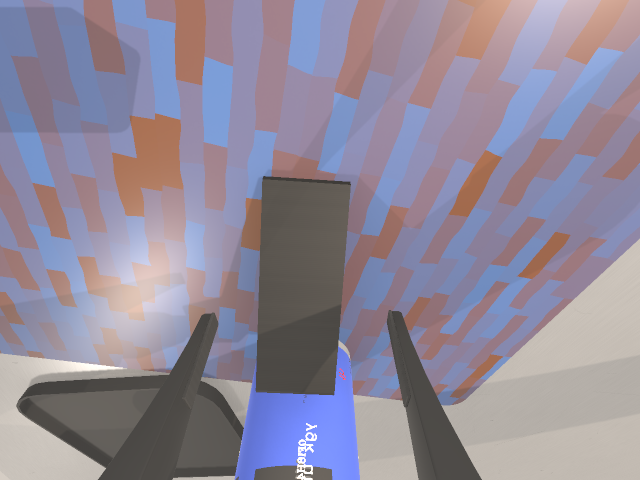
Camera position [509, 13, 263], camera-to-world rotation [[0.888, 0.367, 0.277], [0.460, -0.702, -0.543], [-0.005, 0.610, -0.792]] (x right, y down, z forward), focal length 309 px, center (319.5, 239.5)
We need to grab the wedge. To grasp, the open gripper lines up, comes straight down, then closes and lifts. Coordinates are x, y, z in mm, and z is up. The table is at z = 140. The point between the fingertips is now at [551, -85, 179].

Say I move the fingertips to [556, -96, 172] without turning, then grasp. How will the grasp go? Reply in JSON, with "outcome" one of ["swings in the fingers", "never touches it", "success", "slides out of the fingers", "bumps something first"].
{"outcome": "success"}

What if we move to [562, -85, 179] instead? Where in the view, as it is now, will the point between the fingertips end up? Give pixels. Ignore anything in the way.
[324, 324]

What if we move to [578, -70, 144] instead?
[367, 261]
